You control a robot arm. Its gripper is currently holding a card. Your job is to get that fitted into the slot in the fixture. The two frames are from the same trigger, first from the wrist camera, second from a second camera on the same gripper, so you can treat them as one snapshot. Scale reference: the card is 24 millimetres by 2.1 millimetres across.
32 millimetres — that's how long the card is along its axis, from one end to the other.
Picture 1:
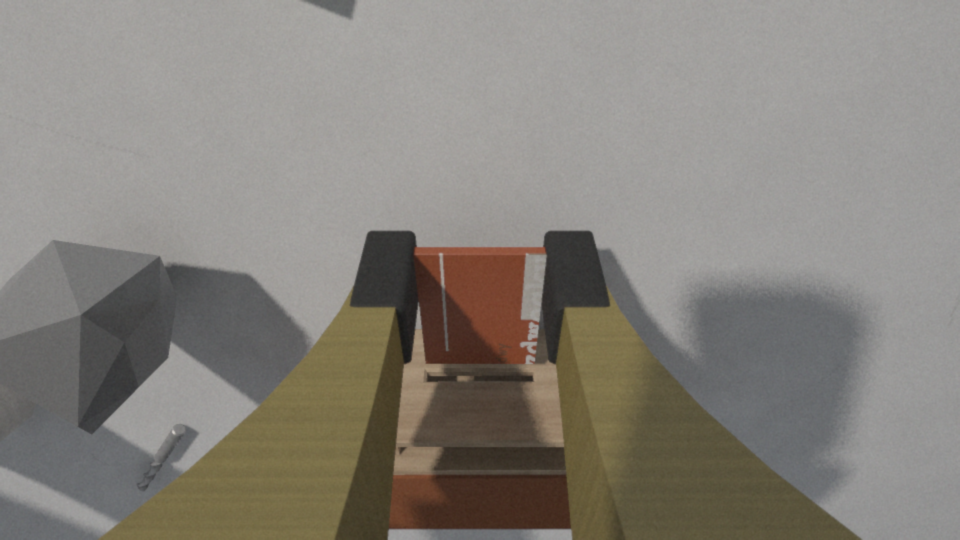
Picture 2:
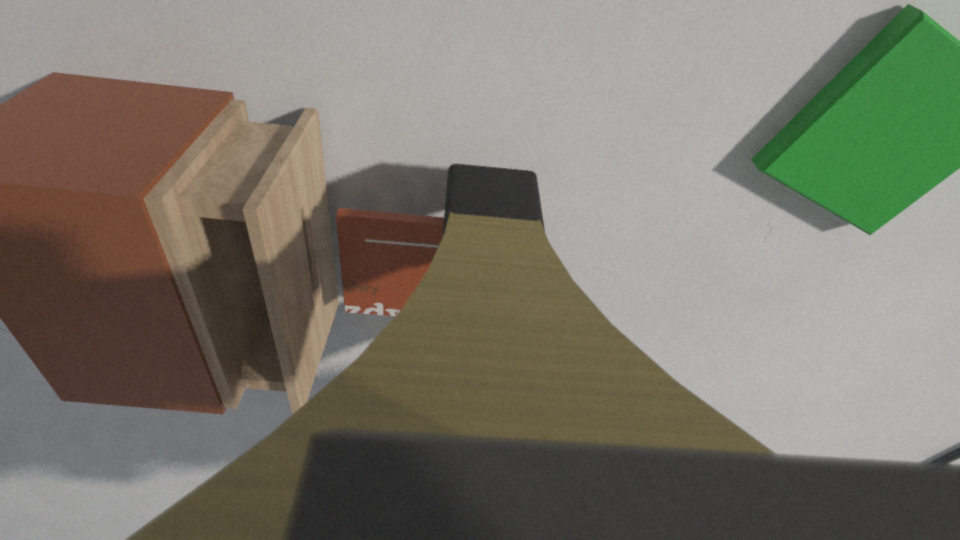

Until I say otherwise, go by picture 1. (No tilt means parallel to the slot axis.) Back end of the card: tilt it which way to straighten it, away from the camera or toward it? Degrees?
Toward the camera, 1.8°

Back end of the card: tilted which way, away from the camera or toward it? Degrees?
Away from the camera, 1.8°

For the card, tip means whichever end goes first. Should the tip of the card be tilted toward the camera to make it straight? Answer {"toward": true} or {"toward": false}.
{"toward": false}
